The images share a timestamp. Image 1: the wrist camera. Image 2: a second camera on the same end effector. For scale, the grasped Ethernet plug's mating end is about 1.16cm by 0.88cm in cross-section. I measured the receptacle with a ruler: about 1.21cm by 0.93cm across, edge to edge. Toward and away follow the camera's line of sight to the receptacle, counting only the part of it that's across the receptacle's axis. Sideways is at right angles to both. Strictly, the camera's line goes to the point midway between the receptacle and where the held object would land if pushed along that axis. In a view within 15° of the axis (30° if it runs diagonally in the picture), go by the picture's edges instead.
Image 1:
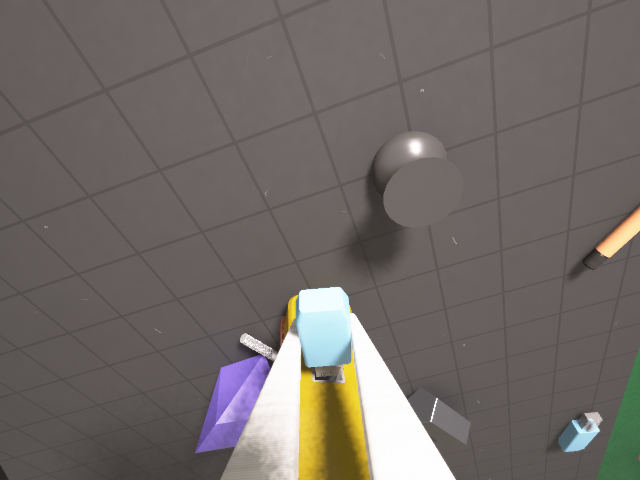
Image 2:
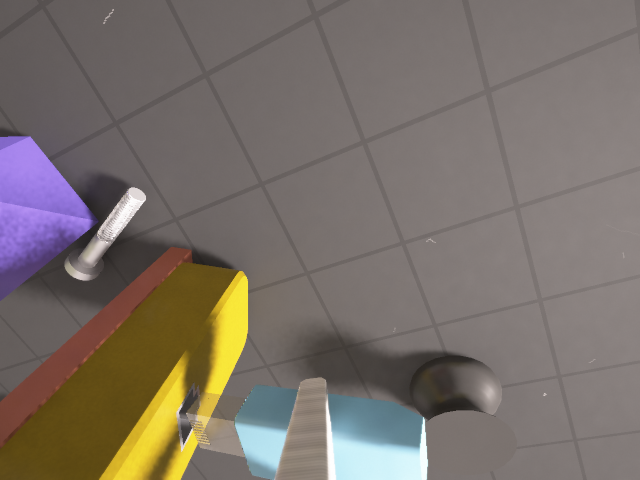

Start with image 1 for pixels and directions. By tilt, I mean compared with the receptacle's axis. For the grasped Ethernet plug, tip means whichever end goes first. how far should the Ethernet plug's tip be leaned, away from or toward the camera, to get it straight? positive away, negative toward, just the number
-14°

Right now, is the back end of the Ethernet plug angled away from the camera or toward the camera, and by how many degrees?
Toward the camera, 14 degrees
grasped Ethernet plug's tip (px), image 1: (329, 368)
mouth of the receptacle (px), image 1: (328, 372)
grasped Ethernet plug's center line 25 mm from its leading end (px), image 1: (326, 341)
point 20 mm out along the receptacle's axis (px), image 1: (337, 344)
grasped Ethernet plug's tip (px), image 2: (200, 419)
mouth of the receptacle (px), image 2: (187, 416)
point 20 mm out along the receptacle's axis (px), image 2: (266, 431)
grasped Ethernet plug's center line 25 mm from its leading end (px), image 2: (292, 435)
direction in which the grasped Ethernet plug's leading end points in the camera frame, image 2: [-0.94, 0.01, 0.35]
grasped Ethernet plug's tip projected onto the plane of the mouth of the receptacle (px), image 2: (187, 417)
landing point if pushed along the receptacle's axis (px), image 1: (328, 373)
